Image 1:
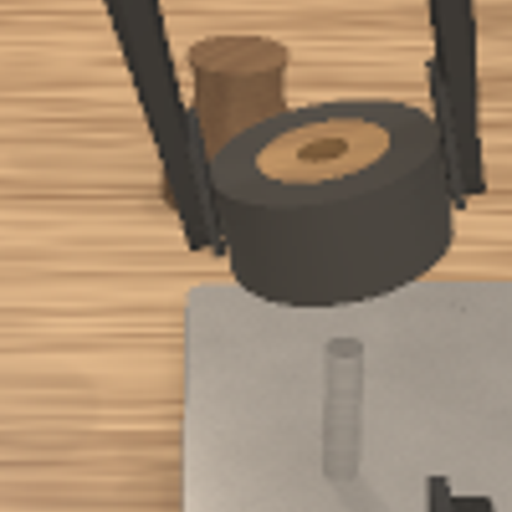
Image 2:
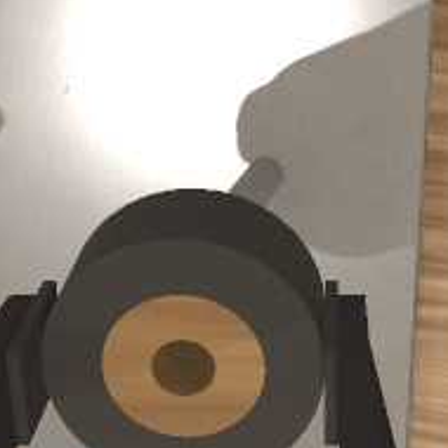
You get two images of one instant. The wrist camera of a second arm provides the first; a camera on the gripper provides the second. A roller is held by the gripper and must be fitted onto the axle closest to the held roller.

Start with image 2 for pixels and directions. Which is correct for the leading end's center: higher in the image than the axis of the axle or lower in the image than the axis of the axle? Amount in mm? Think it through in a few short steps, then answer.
Leading end at (198, 304), axle at (225, 228)
Gap along the axis ≈ 14.9 mm
Pushed straight on, it lands at (228, 262)
Its miss has a component of 33.8 px down in the image
Scale that way ≈ 5.93 px/mm
Offset = 33.8 / 5.93 = 5.7 mm
Answer: 5.7 mm lower
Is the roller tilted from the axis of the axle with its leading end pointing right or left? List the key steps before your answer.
Leading end at (198, 304)
10 mm back along its center line: (190, 338)
If it were straight, that would be at (176, 337)
The difference has a component of 14.2 px right
At about 7.11 px/mm, that's 14.2 / 7.11 = 2.0 mm
Its rear end leans asin(2.0 / 10) = 12° that way, so its leading end points left
Answer: left
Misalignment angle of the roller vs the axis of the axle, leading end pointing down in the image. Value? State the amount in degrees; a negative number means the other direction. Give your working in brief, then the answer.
Leading end at (198, 304)
10 mm back along its center line: (190, 338)
If it were straight, that would be at (176, 337)
The difference has a component of 0.6 px down in the image
At about 6.55 px/mm, that's 0.6 / 6.55 = 0.1 mm
Its rear end leans asin(0.1 / 10) = 1° that way, so its leading end points up in the image
Answer: -1
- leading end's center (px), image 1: (342, 250)
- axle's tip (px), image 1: (344, 347)
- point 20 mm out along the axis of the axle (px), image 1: (348, 238)
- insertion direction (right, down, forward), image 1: [-0.02, 0.83, 0.55]
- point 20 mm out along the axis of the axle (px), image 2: (183, 283)
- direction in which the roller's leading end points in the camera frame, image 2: [0.00, -0.40, 0.92]
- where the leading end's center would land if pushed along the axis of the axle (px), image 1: (340, 329)
